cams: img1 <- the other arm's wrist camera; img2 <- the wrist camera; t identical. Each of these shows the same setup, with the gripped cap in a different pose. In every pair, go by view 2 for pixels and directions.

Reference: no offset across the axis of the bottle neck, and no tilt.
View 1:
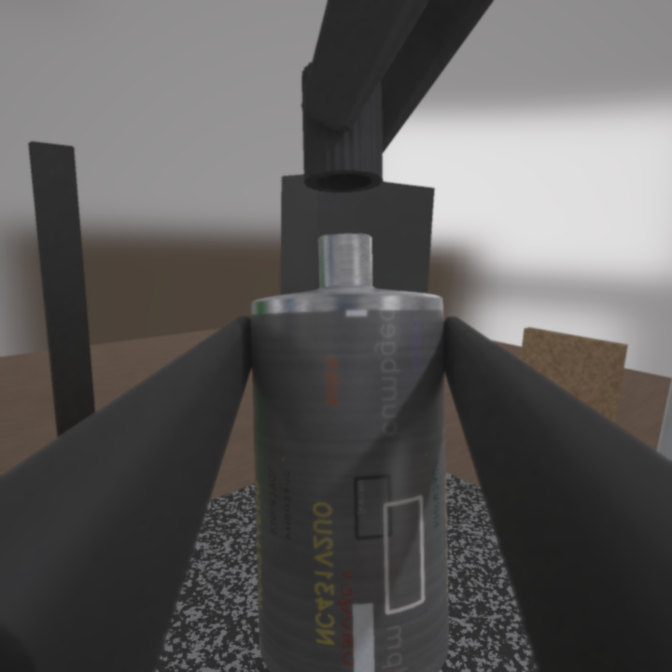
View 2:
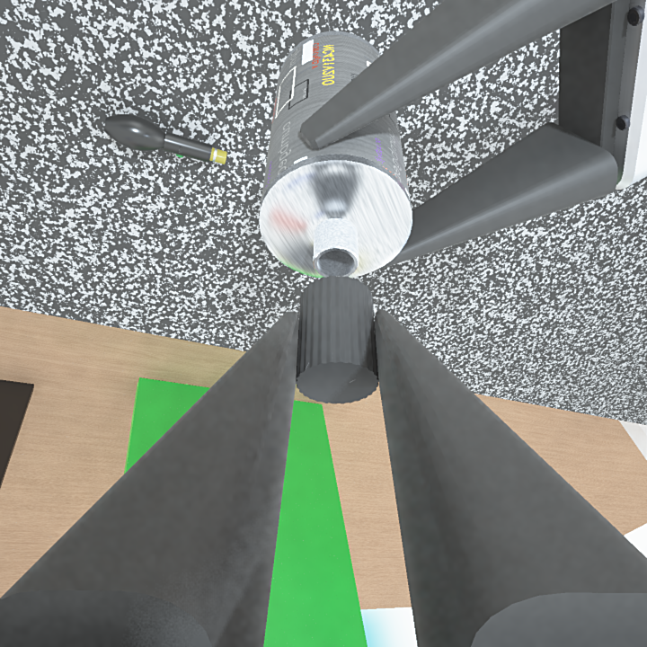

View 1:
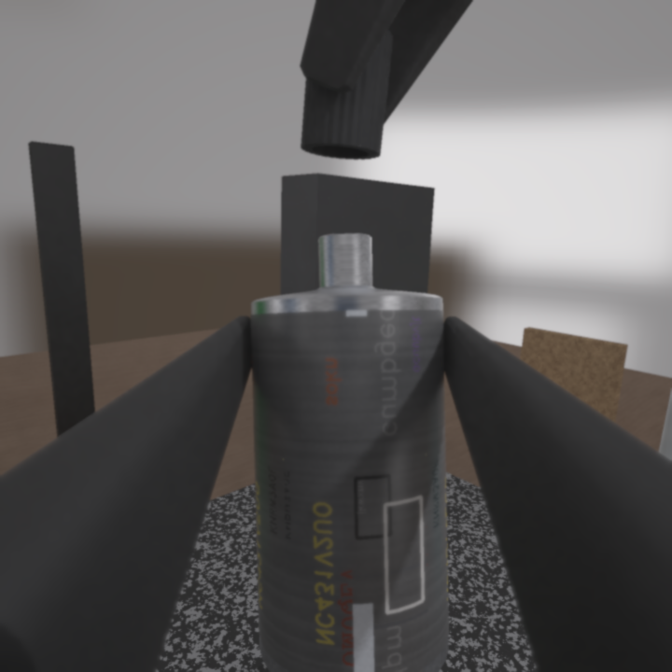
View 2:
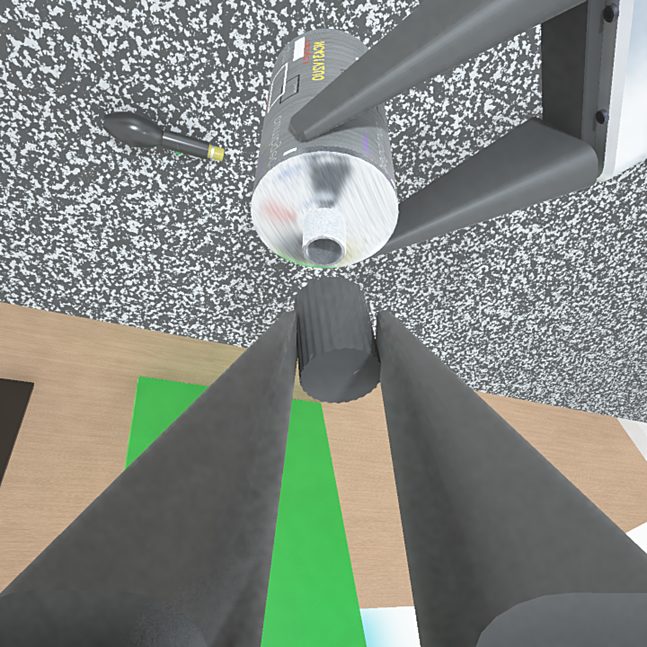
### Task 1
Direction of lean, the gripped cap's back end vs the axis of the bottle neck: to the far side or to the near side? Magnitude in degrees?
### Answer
9.5 degrees to the near side
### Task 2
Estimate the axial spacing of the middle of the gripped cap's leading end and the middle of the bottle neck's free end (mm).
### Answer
21.7

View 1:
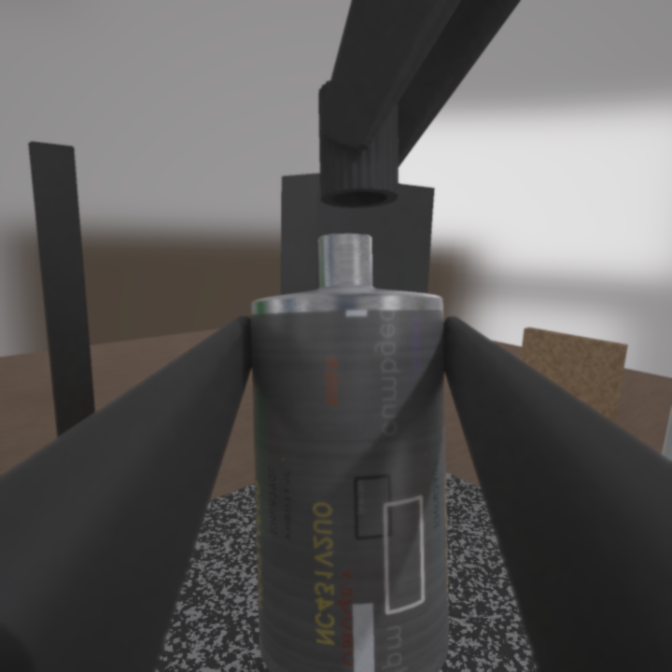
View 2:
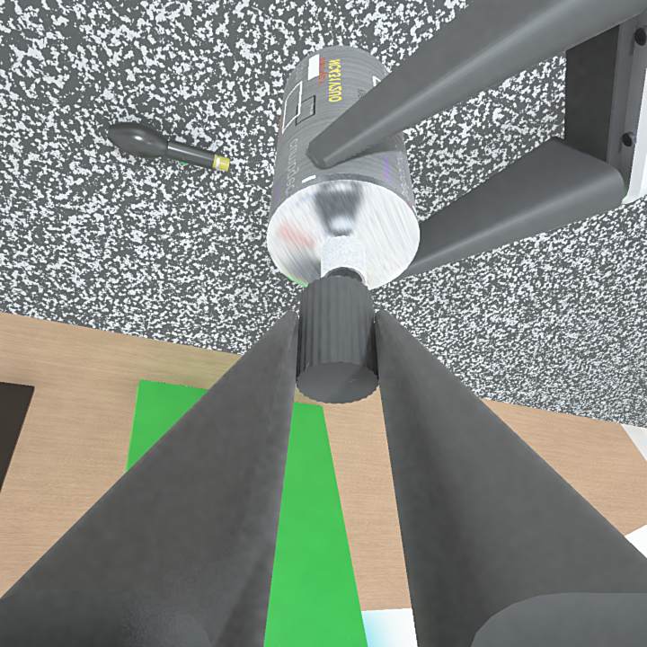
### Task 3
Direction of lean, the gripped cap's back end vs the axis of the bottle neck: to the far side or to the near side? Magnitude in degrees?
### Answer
0.3 degrees to the near side
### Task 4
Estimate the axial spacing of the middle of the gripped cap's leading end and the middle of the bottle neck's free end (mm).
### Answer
10.3
